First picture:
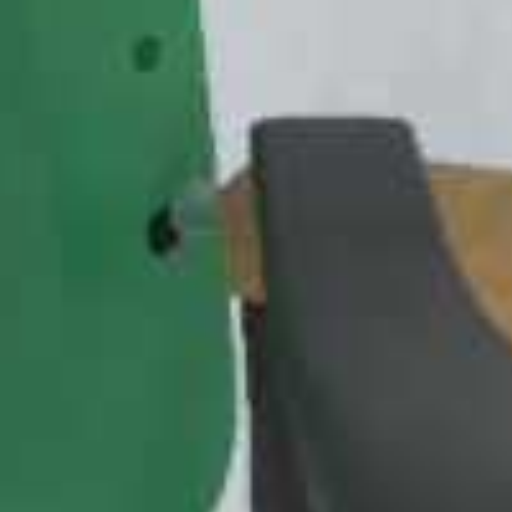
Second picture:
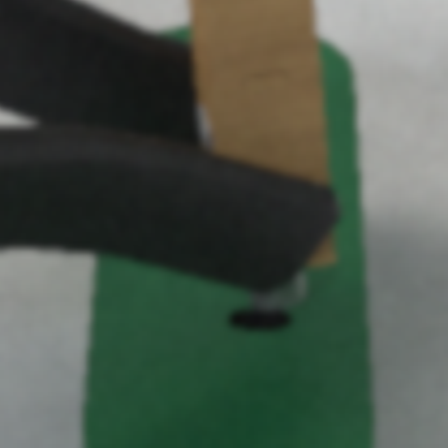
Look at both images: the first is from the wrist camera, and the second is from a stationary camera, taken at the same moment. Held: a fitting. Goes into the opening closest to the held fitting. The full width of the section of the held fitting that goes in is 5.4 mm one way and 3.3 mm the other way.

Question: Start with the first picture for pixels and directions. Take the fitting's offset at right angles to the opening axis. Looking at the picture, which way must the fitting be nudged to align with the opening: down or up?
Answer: Down
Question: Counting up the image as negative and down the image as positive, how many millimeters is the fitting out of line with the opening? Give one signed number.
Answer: -2.2 mm
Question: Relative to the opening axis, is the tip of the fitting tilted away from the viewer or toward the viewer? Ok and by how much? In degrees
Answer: away, 3.0°
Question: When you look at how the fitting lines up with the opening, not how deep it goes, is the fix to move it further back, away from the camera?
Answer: No
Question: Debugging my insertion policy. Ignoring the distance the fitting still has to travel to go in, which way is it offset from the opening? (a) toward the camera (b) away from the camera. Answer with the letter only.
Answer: b
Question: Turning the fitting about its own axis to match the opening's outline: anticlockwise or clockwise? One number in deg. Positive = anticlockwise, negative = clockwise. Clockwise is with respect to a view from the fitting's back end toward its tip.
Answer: -11.1
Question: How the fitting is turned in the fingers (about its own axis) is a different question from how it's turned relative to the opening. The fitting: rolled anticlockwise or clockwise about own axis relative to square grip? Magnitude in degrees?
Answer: clockwise, 0.4°
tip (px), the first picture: (185, 204)
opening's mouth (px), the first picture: (165, 228)
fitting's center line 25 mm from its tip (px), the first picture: (460, 250)
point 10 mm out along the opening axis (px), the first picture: (272, 234)
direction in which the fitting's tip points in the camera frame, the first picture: [-0.81, -0.06, 0.59]
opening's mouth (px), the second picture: (259, 319)
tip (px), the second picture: (278, 298)
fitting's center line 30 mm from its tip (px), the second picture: (253, 28)
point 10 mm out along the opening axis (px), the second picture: (260, 227)
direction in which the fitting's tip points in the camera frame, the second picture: [0.09, 0.79, 0.61]
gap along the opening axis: 1.2 mm
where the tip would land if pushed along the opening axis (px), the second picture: (277, 309)
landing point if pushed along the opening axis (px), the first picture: (172, 203)
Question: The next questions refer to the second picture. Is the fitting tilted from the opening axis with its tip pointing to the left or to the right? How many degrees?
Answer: right, 4.9°
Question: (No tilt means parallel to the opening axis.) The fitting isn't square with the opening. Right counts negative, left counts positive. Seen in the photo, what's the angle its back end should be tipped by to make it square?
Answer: -4.9°
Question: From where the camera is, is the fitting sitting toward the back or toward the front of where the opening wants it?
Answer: back
